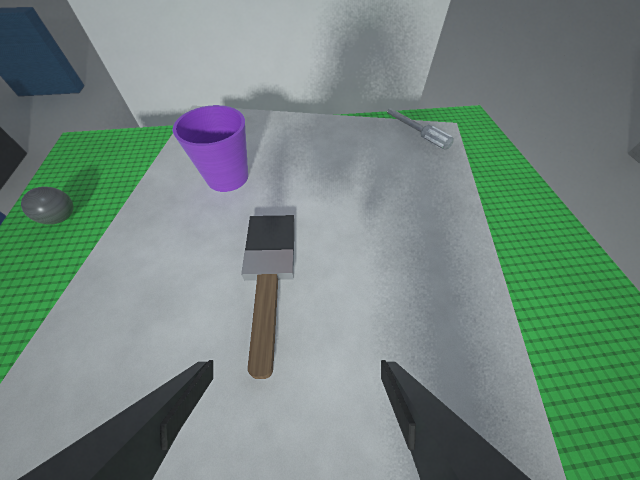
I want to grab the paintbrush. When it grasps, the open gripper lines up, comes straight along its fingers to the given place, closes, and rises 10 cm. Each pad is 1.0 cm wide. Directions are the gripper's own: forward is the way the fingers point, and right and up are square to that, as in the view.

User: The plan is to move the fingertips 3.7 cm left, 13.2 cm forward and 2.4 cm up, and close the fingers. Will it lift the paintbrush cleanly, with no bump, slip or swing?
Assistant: Yes.

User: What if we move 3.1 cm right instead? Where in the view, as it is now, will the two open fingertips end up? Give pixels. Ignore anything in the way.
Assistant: [277, 368] and [443, 369]

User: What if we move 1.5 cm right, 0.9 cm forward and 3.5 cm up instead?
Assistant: [248, 295] and [408, 295]

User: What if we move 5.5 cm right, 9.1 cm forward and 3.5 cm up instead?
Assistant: [322, 266] and [424, 267]

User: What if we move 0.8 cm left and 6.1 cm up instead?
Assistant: [193, 246] and [367, 247]

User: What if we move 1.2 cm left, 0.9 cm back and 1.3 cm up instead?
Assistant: [179, 353] and [360, 353]

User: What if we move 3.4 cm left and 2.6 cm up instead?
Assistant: [142, 318] and [312, 318]

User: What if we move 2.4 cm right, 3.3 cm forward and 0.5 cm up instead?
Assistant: [272, 332] and [407, 332]
